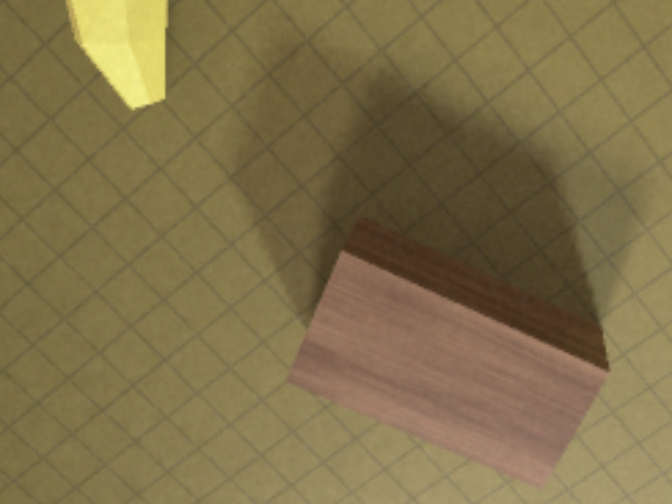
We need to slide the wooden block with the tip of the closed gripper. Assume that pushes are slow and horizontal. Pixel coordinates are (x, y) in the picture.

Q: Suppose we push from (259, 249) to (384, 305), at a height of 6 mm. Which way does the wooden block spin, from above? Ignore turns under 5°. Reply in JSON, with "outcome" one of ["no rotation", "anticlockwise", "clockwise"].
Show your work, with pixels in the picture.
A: In the picture, it goes mostly right.
The center of mass is at (451, 352). Projected to the push's height, it's at (453, 338).
The push's line passes through the center of mass.
Pushing right, through the center of mass, slides it with almost no turn.
Answer: {"outcome": "no rotation"}
